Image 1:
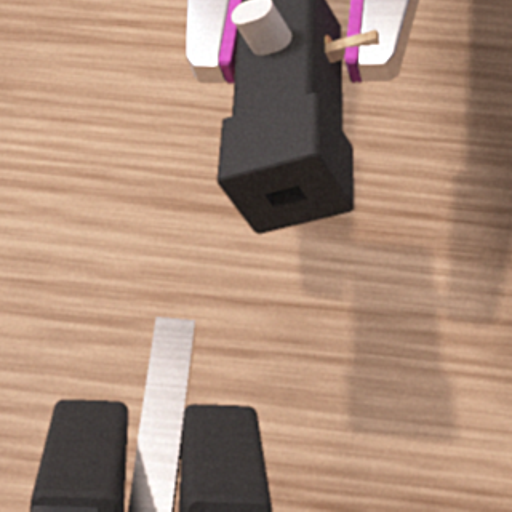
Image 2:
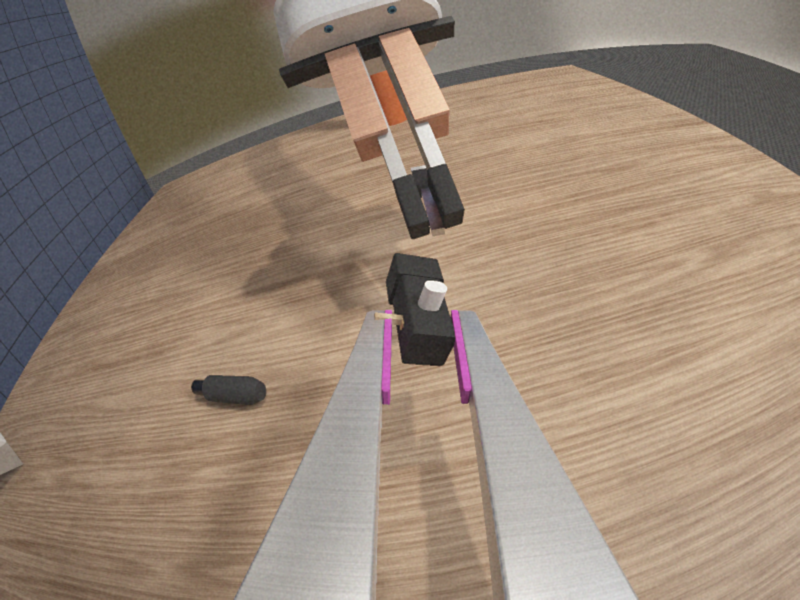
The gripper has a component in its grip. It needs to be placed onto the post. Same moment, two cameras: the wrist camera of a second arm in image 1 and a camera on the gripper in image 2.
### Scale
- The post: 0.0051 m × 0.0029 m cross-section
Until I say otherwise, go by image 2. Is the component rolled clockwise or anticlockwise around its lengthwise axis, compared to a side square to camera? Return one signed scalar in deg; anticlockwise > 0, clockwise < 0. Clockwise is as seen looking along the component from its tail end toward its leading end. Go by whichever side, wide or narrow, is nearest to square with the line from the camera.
-25

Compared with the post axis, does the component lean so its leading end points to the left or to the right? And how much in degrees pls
2° left

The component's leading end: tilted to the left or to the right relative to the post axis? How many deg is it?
2° left

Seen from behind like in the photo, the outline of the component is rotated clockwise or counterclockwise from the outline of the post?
clockwise

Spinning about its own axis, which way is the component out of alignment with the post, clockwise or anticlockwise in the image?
It's out clockwise.

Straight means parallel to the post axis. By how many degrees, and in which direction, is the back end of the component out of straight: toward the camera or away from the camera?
9°, away from the camera

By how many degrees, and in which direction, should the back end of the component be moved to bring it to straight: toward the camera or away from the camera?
9°, toward the camera

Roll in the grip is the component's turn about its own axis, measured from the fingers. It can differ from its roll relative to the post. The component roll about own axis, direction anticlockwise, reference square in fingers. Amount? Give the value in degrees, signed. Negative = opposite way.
-15

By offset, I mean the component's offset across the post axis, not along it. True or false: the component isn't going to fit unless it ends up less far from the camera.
True

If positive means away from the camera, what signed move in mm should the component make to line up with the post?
-3 mm

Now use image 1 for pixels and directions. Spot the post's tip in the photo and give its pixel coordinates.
[176, 323]

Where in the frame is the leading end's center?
[285, 196]

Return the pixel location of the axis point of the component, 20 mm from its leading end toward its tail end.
[288, 93]

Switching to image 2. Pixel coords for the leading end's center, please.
[411, 270]

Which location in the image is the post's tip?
[438, 232]

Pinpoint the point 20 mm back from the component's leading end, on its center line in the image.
[419, 309]

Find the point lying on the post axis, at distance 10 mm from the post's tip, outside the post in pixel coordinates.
[441, 243]

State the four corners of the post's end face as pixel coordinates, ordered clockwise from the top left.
[431, 230], [444, 227], [445, 234], [432, 236]

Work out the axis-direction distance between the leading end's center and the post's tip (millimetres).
21

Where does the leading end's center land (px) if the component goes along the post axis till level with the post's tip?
[408, 244]

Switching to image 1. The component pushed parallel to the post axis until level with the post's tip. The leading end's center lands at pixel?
[274, 341]
